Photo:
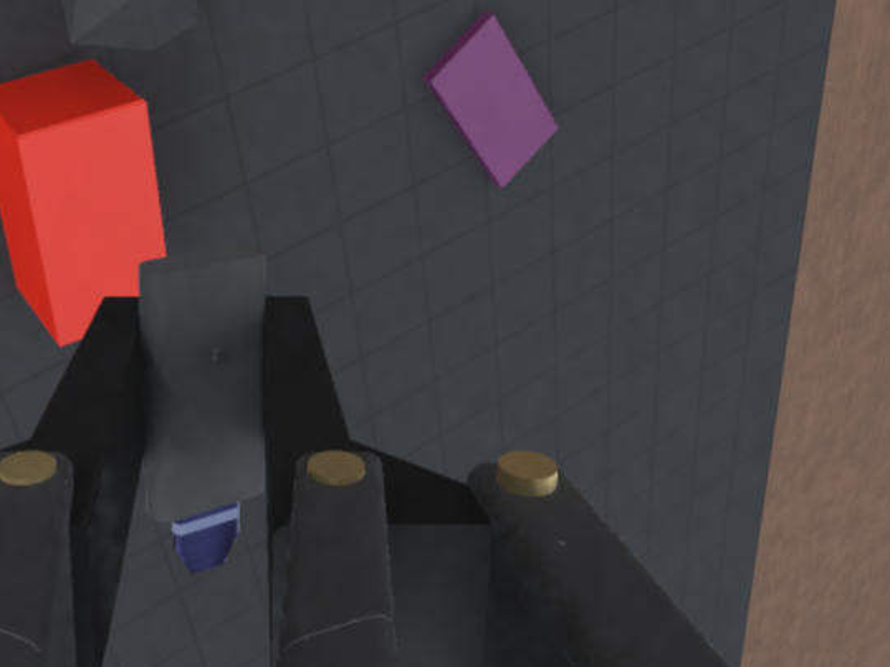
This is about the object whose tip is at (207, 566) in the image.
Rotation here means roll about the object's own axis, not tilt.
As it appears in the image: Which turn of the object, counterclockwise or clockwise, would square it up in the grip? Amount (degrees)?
30 degrees clockwise
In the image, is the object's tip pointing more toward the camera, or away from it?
away
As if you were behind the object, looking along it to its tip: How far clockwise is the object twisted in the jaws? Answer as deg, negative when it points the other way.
-30
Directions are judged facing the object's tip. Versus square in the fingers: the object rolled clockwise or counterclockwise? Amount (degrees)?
30 degrees clockwise
